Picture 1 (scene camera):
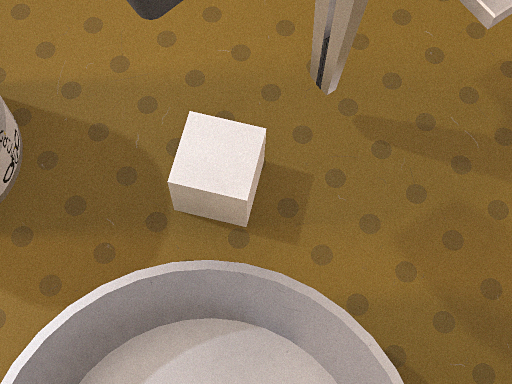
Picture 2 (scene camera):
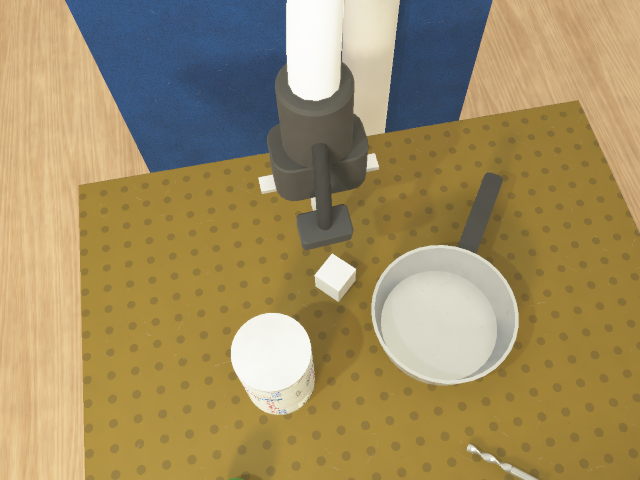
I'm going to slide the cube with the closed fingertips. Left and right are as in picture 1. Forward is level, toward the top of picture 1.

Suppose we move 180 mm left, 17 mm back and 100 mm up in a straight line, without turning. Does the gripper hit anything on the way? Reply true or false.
true
